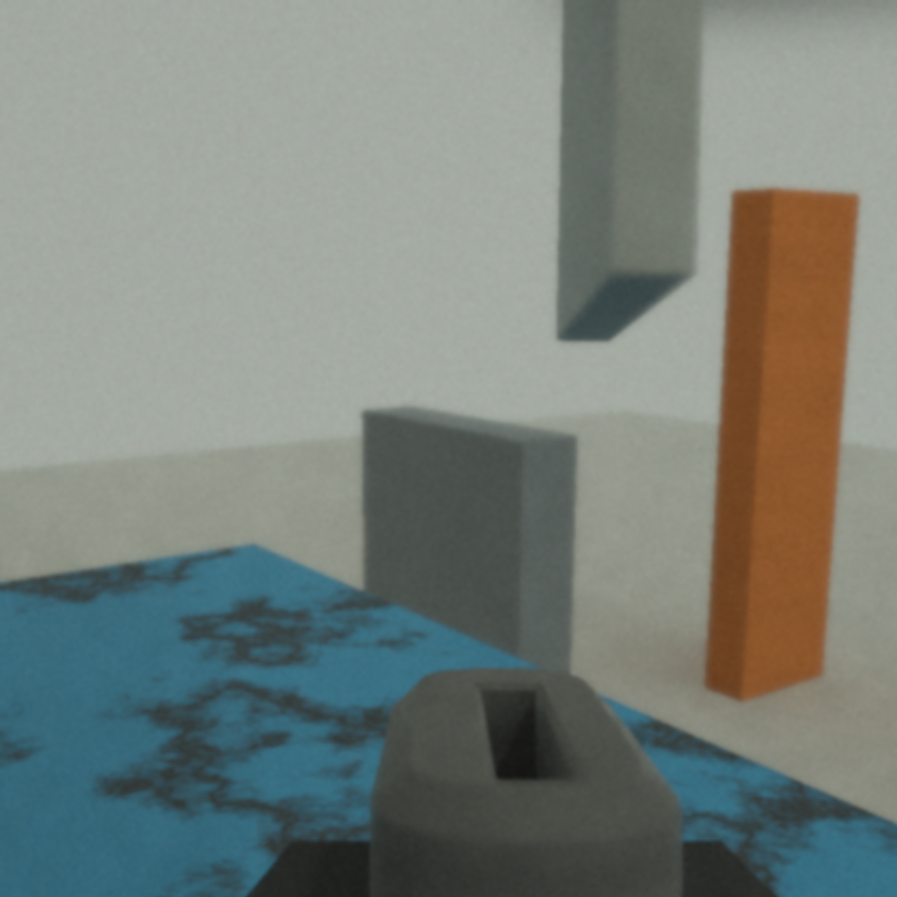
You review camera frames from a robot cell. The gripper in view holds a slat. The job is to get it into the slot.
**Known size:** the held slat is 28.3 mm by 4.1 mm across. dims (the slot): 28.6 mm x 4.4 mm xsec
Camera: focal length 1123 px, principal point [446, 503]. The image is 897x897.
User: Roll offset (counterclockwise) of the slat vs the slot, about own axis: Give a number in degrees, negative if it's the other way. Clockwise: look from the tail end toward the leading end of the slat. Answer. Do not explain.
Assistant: 0.0

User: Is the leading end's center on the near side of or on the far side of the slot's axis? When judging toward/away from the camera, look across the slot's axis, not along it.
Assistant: Near side

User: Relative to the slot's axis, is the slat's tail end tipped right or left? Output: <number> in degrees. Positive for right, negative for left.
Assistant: 1.1

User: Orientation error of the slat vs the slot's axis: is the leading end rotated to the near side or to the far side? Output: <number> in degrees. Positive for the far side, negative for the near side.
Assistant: 0.8

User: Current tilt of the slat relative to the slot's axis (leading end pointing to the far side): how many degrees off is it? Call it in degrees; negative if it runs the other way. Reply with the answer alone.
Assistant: 0.8

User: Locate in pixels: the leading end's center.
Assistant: [611, 316]

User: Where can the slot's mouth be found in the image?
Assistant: [520, 722]

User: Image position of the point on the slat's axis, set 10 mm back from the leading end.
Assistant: [615, 150]

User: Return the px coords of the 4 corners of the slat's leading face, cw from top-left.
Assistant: [612, 275], [696, 277], [610, 342], [555, 341]

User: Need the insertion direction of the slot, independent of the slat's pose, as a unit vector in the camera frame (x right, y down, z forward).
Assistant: [0.00, 1.00, 0.02]

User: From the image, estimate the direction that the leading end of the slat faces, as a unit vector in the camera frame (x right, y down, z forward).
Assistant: [-0.02, 1.00, 0.03]

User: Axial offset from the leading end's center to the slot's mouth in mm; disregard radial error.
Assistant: 26.1 mm

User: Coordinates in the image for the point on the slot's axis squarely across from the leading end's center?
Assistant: [520, 329]

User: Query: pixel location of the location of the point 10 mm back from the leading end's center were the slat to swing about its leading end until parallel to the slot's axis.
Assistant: [611, 151]

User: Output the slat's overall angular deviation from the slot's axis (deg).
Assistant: 1.3°
